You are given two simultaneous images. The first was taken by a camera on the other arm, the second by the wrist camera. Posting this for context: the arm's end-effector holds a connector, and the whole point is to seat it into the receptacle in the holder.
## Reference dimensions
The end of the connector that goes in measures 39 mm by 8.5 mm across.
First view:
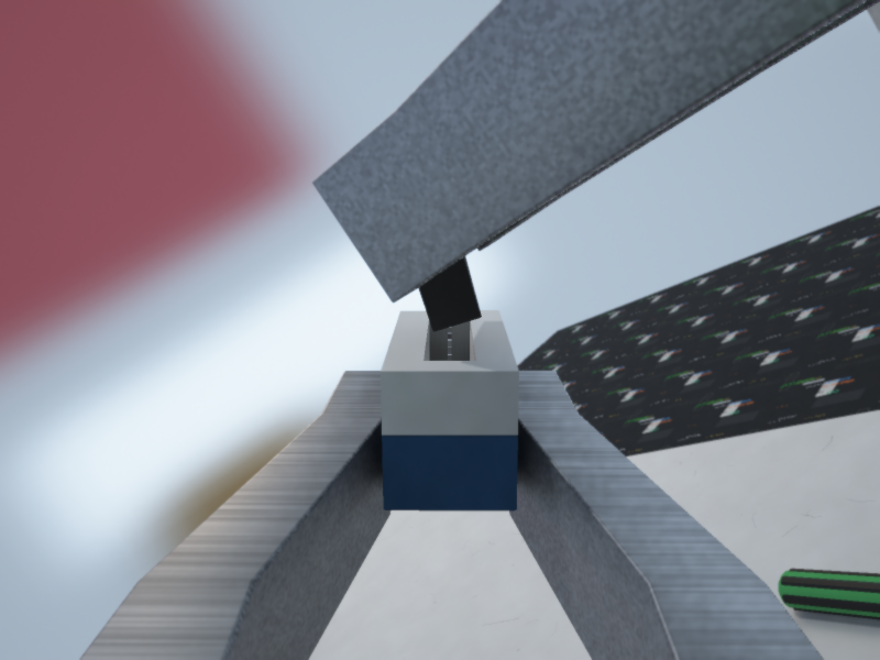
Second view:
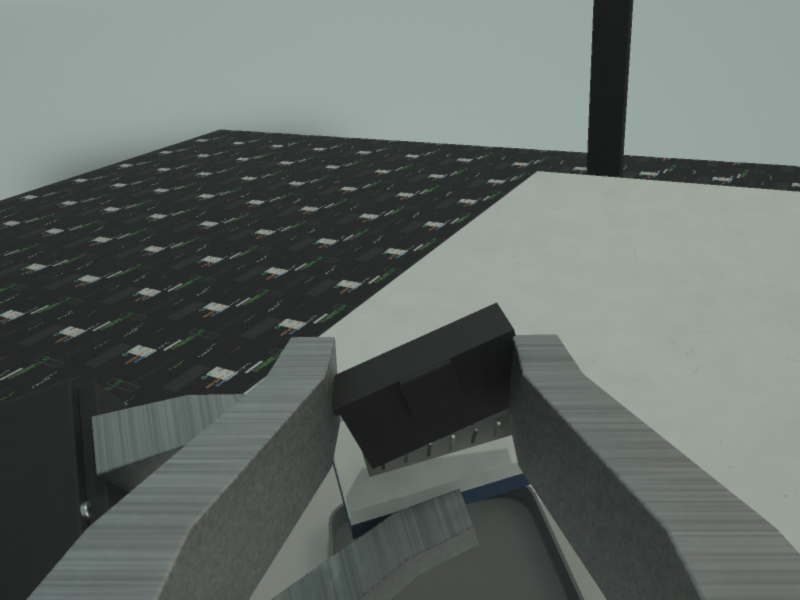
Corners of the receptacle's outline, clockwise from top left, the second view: [359, 443], [510, 400], [523, 431], [369, 477]
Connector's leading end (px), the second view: [445, 420]
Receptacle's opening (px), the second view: [442, 437]
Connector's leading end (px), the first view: [449, 283]
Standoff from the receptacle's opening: 10 mm
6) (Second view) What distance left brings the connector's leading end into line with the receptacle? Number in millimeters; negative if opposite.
0
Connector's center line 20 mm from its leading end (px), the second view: [422, 367]
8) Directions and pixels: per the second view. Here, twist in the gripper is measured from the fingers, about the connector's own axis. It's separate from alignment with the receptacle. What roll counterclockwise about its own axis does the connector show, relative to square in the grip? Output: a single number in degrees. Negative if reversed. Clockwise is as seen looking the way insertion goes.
19
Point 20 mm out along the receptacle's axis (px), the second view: [448, 402]
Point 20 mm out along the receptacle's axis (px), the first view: [449, 230]
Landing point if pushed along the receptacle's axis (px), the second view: [442, 437]
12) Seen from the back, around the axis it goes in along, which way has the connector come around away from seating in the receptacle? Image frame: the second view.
Counterclockwise
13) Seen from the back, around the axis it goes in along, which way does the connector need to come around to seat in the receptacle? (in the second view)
Clockwise
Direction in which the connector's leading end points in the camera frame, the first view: [0.29, 0.86, 0.41]
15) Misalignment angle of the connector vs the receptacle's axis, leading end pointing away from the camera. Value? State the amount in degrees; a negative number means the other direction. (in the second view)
-8
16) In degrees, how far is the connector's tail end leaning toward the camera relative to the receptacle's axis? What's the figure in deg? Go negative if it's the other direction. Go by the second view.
-8
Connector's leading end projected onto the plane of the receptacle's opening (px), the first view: [449, 335]
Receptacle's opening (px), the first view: [449, 335]
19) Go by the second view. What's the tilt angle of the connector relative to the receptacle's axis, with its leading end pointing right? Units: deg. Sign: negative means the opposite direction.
20
